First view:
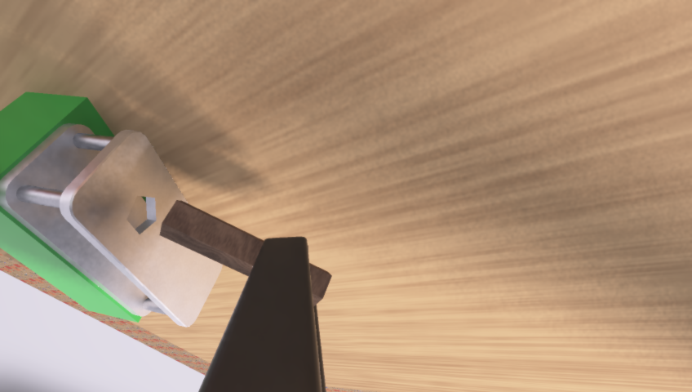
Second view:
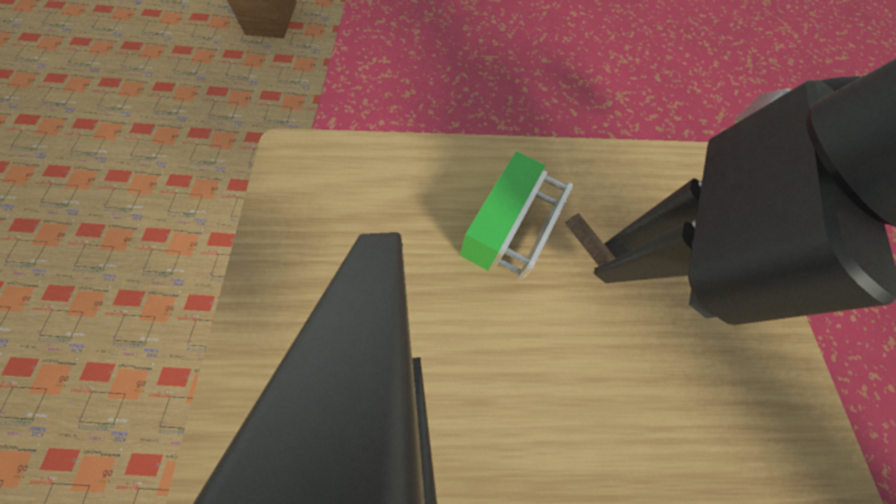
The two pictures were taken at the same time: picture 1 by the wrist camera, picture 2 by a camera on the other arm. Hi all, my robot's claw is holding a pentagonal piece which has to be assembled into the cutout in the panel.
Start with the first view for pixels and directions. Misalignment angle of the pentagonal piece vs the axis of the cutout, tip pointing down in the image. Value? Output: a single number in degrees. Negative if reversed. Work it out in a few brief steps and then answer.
Tip at x=170, y=215
50 mm back along its center line: x=309, y=282
If it were straight, that would be at x=319, y=240
The difference has a component of 46.3 px down in the image
At about 3.22 px/mm, that's 46.3 / 3.22 = 14.4 mm
Its back end leans asin(14.4 / 50) = 17° that way, so its tip points up in the image
So: -17
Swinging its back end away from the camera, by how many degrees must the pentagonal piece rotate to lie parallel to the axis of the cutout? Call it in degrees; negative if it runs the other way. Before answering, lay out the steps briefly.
If it were straight, the pentagonal piece would be seen about 53° from end-on
It's seen about 80° from end-on
Its back end leans 80 - 53 = 27° away from the camera, so its tip points towards the camera
So: -27
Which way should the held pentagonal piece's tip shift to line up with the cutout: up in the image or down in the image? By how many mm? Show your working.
Tip at x=170, y=215, cutout at x=143, y=213
Gap along the axis ≈ 12.1 mm
Pushed straight in, it lands at x=138, y=210
Its miss has a component of 2.3 px up in the image
Scale that way ≈ 3.08 px/mm
Offset = 2.3 / 3.08 = 0.7 mm
So: Down, 0.7 mm
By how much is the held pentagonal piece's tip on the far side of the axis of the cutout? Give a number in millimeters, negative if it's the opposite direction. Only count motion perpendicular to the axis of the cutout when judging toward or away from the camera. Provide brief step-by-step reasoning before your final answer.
The first view: tip at x=170, y=215, cutout at x=143, y=213
The second view: tip at x=571, y=218, cutout at x=556, y=214
Let g be the gap along the axis, d the offset away from the first view's camera, and s the offset downward in the first view
s ≈ -0.8 mm
In the first view it looks 7.6 mm out along the axis: 0.76 g + 0.64 d = 7.6
In the second view it looks -2.5 mm across the axis (down is positive): 1.0 d - 0.05 s = -2.5
Solving: g = 12.1 mm, d = -2.5 mm
So: -2.5
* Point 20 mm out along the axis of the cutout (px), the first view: x=196, y=222
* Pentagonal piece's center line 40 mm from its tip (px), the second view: x=604, y=258
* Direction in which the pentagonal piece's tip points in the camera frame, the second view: [-0.49, -0.81, 0.33]
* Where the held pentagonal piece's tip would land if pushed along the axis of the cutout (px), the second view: x=558, y=211
